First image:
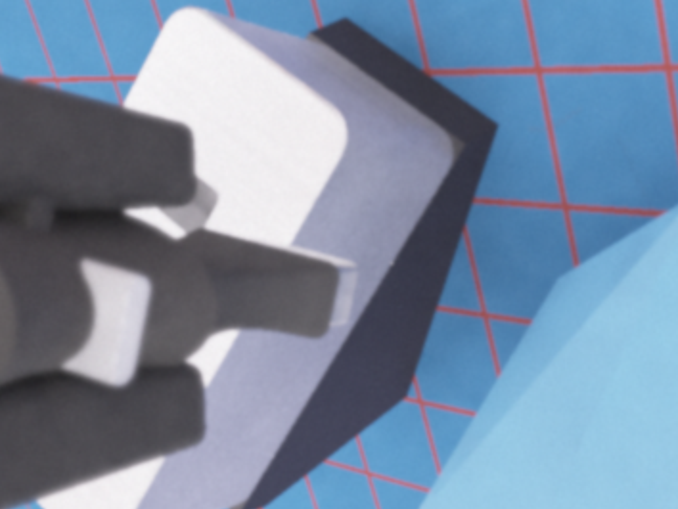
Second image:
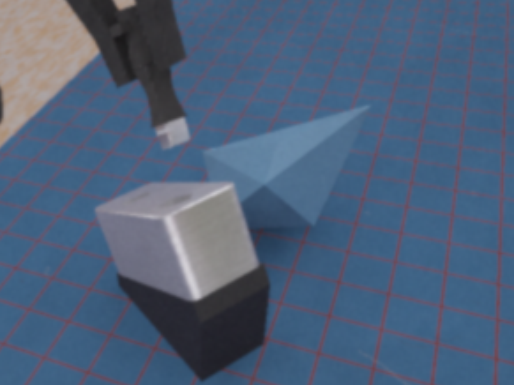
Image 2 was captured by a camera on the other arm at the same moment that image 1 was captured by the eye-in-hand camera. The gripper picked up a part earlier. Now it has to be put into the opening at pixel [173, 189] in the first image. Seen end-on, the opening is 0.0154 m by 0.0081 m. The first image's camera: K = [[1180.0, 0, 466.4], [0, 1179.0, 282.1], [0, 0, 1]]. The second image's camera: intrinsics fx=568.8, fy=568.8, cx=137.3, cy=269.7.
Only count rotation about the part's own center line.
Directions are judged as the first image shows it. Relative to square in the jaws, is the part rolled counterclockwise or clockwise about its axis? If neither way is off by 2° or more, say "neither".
Clockwise

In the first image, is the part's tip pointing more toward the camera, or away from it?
Away

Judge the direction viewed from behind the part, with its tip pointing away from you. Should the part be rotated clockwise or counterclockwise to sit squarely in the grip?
Counterclockwise
